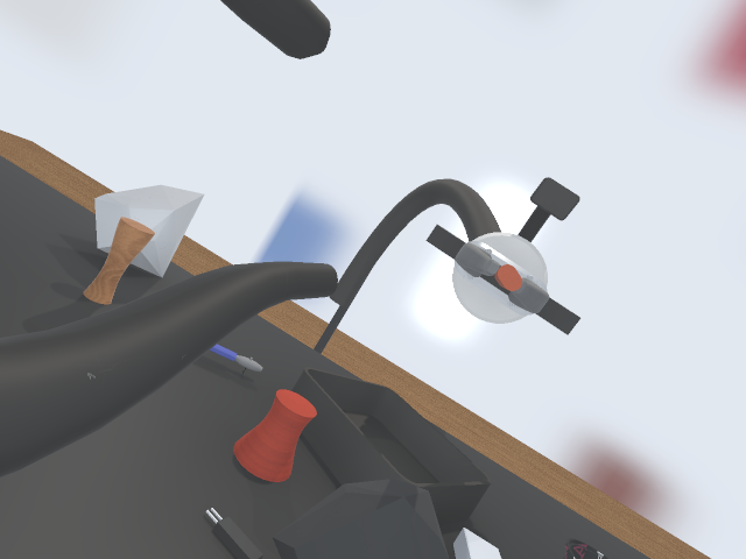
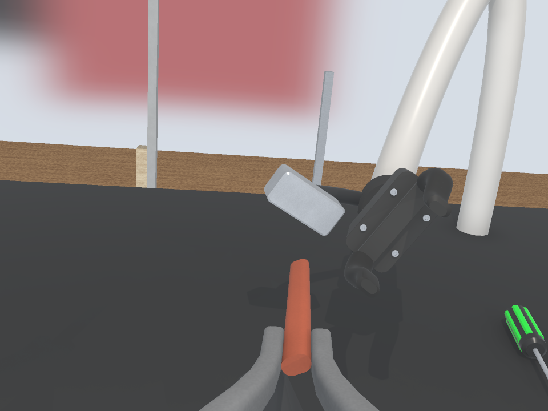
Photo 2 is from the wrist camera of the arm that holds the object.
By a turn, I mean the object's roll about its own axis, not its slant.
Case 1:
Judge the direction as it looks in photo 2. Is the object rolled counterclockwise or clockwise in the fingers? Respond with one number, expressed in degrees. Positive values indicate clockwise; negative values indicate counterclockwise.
-23
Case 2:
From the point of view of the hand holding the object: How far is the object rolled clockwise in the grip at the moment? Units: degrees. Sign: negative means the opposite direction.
-23
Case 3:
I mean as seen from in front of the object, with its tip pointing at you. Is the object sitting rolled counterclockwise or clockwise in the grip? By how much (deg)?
Clockwise, 23°
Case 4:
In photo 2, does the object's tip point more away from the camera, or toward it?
Away
